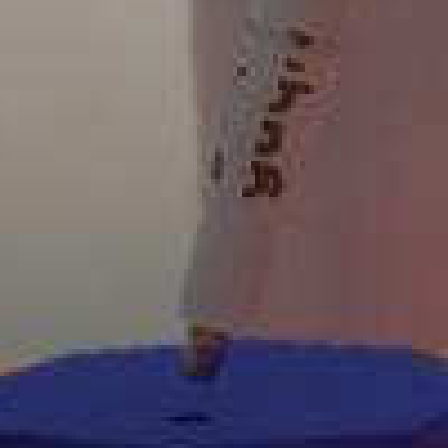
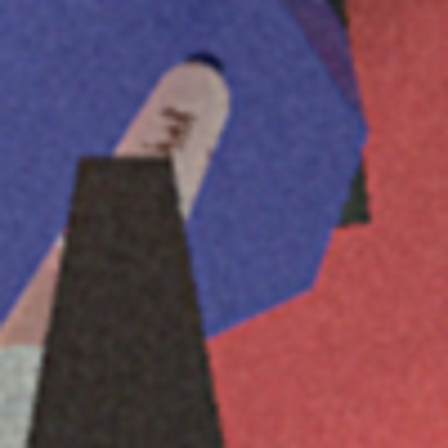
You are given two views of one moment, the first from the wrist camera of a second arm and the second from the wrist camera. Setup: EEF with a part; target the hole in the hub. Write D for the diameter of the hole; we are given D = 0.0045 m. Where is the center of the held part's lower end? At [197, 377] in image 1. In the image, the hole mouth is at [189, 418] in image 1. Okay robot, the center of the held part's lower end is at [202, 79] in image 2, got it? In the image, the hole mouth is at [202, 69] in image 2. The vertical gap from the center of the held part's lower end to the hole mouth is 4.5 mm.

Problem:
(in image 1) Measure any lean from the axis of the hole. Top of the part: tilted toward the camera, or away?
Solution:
Toward
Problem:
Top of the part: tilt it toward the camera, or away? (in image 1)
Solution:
Away
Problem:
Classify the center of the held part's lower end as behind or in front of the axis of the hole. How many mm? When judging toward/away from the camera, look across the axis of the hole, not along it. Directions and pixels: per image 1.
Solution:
1 mm in front
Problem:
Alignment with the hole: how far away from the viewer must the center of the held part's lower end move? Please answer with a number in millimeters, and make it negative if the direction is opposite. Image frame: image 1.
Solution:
1
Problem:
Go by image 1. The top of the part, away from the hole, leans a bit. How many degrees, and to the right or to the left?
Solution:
17° to the right
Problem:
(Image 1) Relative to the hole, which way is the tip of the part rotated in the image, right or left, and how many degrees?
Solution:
Left, 17 degrees
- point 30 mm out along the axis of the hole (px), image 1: [180, 119]
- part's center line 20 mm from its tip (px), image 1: [252, 184]
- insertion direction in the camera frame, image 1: [0.07, 0.97, 0.22]
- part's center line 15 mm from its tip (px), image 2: [177, 130]
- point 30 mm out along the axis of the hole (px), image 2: [217, 234]
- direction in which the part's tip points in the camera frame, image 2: [0.21, -0.23, 0.95]
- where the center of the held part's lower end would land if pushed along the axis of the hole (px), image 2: [200, 58]
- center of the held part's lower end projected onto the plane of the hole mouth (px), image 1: [198, 421]
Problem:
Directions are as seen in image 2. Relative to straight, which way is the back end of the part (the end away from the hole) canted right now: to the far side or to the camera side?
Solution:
Camera side
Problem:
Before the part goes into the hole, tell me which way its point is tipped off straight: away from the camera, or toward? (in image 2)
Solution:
Away
